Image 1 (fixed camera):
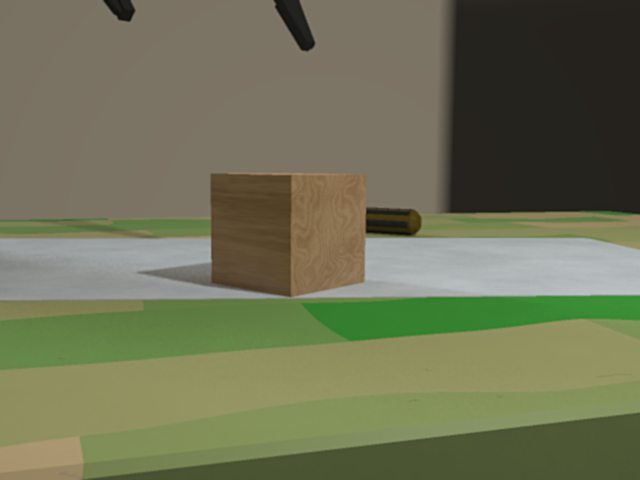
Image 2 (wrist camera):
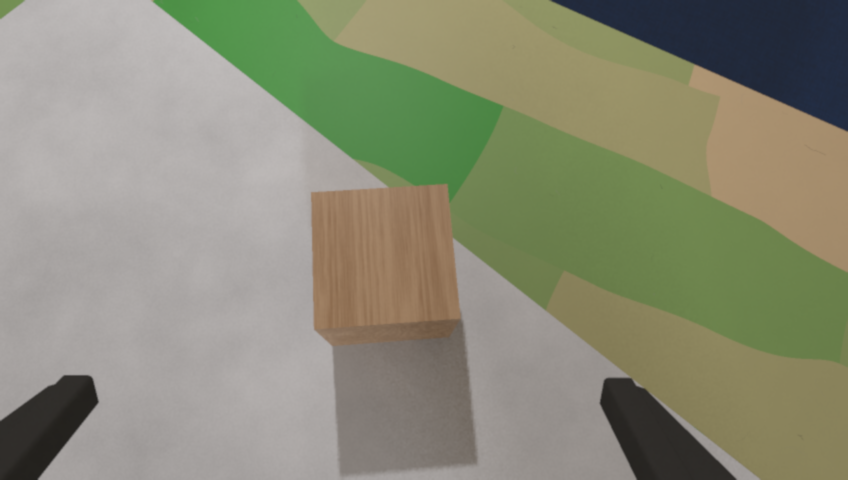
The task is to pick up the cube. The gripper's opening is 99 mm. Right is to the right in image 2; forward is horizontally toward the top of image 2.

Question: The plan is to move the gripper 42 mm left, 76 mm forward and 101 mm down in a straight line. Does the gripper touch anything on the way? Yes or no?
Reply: Yes
